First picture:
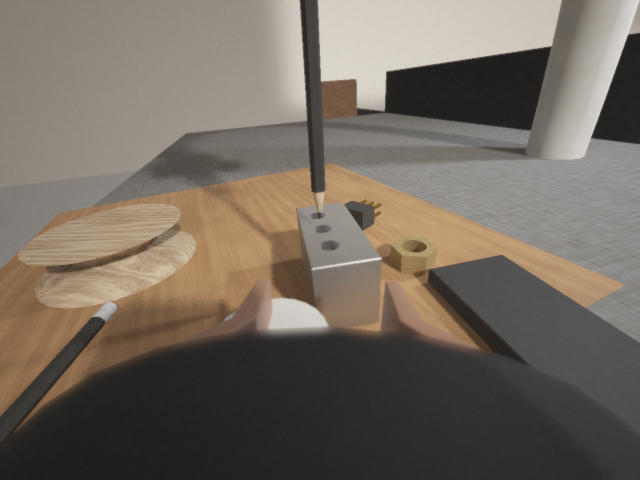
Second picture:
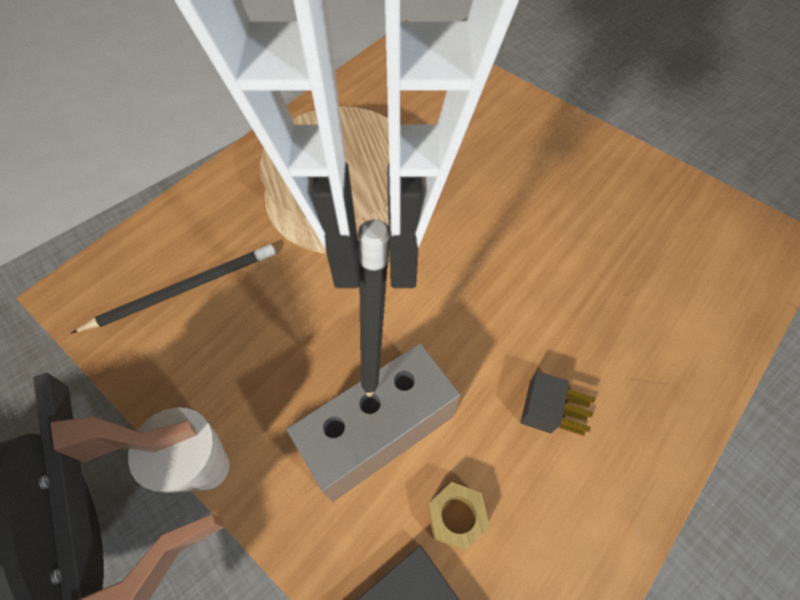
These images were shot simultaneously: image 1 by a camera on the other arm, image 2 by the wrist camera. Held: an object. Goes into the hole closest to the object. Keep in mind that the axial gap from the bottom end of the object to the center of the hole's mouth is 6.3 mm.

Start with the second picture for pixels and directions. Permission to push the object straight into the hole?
No. Swing the object's upper end 3.6° left, pivoting on its lower end. Shift the object 0.0012 m closer to the camera. Then slide it straight in.

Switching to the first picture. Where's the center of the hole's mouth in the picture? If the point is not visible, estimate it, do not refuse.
(322, 228)

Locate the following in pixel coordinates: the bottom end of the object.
(319, 218)

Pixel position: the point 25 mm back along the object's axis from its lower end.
(317, 173)

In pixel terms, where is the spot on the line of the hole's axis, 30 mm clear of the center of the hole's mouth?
(318, 176)

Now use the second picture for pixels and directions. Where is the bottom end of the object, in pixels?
(369, 396)

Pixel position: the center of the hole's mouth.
(370, 403)

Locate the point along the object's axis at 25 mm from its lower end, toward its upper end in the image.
(370, 377)

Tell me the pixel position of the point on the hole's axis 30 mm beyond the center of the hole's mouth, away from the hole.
(366, 381)

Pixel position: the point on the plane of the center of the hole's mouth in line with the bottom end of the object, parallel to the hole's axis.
(370, 400)

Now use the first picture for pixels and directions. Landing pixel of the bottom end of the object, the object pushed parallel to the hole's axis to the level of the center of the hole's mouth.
(320, 228)
